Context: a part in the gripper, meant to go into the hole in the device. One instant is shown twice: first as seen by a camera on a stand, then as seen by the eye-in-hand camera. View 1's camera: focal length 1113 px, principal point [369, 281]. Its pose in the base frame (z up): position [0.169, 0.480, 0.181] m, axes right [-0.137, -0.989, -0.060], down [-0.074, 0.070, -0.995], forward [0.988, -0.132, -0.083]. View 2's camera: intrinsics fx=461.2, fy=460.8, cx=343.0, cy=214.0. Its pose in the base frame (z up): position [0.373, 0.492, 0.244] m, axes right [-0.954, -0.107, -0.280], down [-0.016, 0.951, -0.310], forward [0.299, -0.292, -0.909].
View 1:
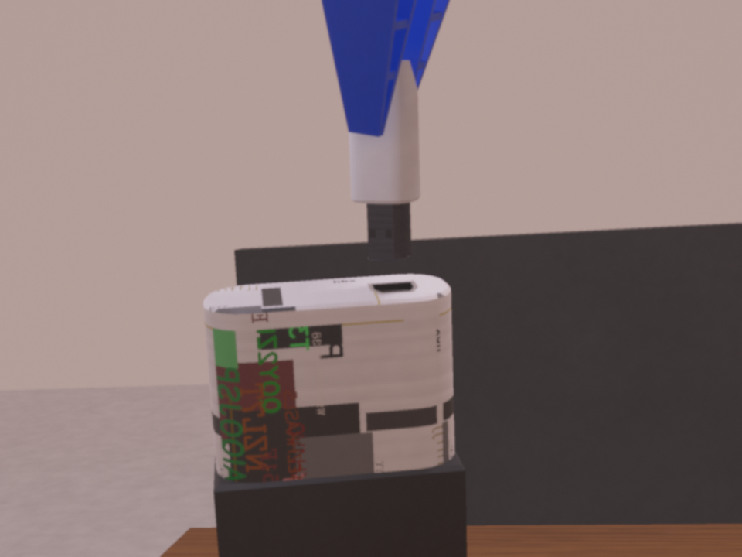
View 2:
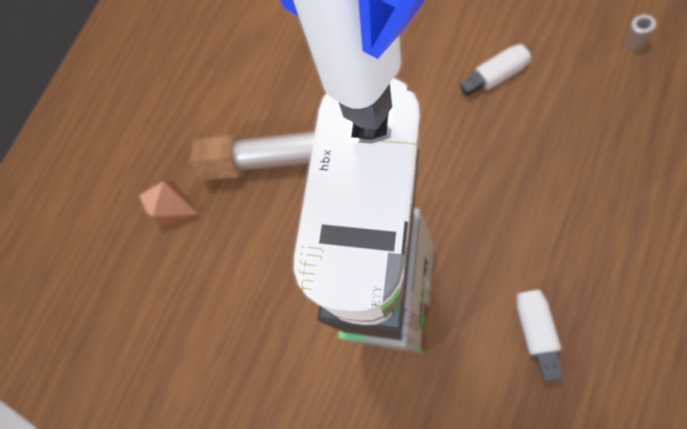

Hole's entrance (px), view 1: [393, 287]
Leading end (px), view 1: [387, 258]
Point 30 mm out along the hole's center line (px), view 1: [388, 143]
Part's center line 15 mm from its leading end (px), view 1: [385, 185]
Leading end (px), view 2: [369, 110]
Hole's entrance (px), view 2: [370, 121]
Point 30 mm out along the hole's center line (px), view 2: [357, 23]
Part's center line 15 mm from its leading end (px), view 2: [360, 63]
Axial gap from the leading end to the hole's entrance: 6.5 mm
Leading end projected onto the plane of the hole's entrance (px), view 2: [371, 126]
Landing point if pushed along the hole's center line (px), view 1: [388, 288]
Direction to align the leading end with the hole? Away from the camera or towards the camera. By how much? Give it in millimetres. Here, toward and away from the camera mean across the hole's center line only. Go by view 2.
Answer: 1.1 mm away
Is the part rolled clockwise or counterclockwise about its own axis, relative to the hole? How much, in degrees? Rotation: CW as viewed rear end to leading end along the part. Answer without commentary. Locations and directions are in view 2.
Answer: 28 degrees clockwise
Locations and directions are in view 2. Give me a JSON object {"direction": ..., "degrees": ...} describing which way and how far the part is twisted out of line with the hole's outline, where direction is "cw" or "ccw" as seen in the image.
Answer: {"direction": "cw", "degrees": 28}
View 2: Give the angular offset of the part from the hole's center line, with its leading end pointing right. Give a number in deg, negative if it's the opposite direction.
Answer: 2
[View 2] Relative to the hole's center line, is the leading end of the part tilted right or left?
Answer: Right
